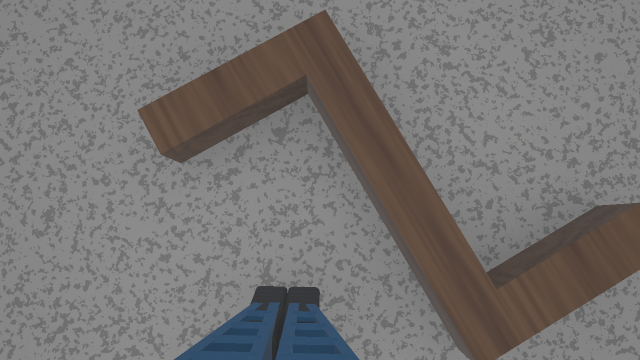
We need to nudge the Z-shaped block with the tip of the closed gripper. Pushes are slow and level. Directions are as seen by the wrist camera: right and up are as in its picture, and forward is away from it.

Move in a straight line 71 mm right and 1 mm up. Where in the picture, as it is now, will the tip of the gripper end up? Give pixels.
(530, 308)

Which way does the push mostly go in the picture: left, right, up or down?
right

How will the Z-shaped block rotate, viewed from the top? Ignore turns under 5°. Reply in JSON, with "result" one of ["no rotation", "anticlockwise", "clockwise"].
{"result": "anticlockwise"}

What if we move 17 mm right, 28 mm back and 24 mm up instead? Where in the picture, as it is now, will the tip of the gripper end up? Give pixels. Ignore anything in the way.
(354, 245)
